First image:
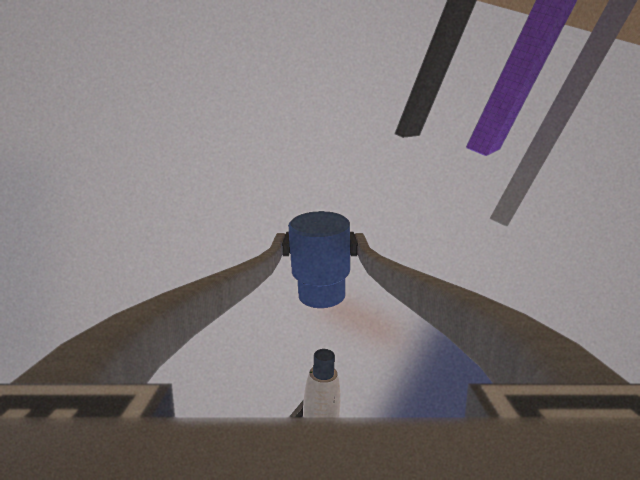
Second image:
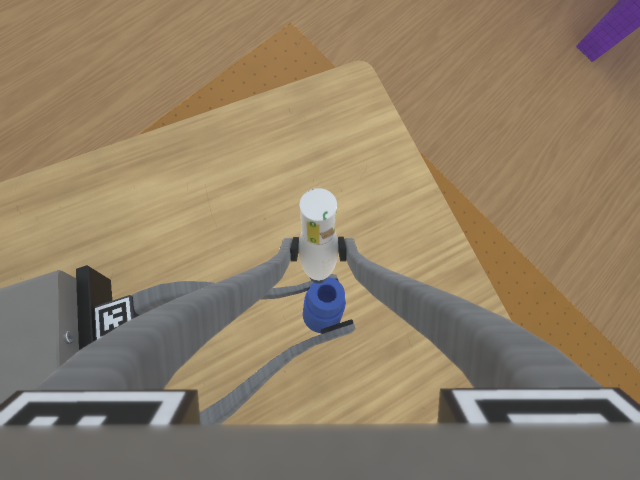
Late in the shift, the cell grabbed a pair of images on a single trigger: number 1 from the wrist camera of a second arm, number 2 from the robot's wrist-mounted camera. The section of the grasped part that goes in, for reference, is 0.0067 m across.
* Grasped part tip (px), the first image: (324, 354)
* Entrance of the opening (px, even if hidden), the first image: (321, 294)
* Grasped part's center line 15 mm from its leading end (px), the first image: (322, 393)
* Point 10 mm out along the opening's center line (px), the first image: (322, 321)
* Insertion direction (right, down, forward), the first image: [-0.03, -0.90, -0.43]
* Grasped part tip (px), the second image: (318, 274)
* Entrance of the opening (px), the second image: (327, 293)
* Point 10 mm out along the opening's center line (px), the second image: (329, 282)
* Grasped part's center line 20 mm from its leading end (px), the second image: (318, 252)
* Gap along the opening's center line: 19 mm
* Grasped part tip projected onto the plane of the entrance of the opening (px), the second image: (314, 296)
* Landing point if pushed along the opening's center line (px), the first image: (322, 304)

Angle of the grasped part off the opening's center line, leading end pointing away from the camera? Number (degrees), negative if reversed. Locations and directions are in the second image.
7

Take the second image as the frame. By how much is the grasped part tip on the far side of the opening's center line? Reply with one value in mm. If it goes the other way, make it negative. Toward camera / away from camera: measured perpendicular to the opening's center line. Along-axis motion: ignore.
-2

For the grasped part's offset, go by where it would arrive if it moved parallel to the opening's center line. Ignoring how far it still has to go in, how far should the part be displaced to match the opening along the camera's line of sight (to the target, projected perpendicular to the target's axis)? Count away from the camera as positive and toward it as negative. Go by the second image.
+2 mm

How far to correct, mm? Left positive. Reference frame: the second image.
-4 mm

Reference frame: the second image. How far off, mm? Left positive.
4 mm

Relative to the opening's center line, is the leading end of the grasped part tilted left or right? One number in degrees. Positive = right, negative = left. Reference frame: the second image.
3

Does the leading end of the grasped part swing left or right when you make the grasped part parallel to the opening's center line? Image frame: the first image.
Left
